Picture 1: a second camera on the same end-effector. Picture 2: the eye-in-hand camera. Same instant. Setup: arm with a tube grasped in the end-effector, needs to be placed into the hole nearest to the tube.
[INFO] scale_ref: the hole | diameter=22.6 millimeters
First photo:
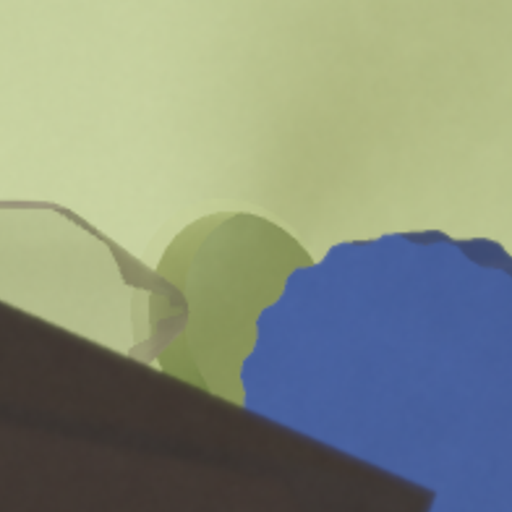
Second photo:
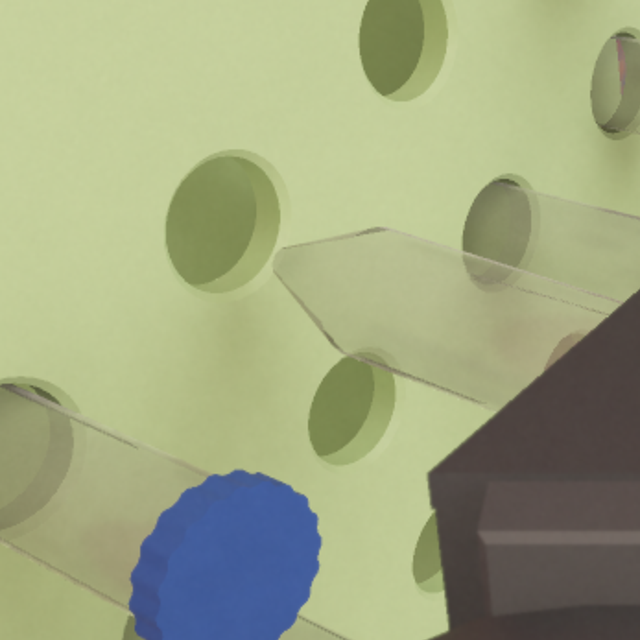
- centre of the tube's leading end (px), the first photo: [166, 310]
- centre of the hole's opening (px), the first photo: [231, 325]
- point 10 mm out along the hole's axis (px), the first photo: [169, 333]
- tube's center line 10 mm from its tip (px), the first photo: [99, 313]
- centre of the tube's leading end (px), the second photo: [284, 262]
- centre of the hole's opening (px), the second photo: [230, 227]
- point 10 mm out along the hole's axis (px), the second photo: [273, 240]
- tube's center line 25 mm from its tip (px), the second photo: [403, 304]
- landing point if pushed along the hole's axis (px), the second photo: [231, 245]
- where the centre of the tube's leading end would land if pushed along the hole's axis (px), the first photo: [244, 301]
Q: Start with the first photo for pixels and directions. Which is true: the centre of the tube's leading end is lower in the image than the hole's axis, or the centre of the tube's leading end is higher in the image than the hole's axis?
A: higher
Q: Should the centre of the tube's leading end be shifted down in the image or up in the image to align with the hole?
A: down
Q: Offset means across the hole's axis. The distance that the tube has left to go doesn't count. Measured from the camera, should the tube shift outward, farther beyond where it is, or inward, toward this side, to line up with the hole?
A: Outward
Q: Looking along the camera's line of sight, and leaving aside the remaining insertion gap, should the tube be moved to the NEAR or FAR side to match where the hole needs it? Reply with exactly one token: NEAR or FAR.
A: FAR
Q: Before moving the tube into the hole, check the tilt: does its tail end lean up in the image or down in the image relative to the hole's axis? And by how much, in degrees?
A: 2° up
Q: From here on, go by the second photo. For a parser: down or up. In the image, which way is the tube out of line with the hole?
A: down
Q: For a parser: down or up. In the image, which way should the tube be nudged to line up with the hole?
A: up
